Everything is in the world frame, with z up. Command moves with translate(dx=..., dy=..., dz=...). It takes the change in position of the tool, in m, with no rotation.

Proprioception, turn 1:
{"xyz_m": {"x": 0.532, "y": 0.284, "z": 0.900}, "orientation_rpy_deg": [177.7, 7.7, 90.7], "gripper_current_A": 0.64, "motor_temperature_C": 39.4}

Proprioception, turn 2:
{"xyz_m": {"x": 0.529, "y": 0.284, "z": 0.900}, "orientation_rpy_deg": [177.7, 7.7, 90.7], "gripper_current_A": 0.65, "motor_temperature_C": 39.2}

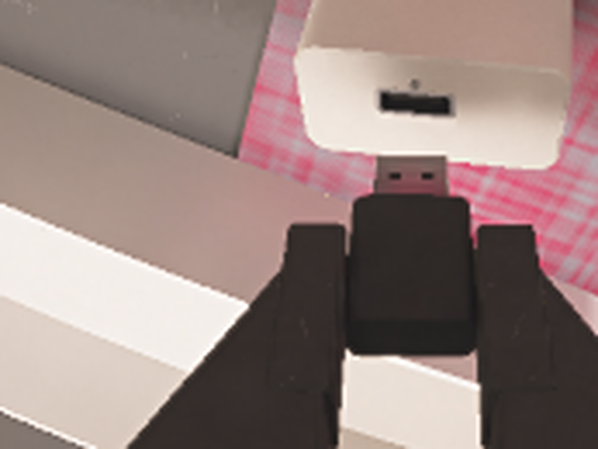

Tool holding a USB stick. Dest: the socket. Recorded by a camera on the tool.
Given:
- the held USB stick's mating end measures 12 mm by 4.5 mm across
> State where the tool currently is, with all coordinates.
{"x": 0.529, "y": 0.284, "z": 0.900}
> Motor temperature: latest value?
39.2 C
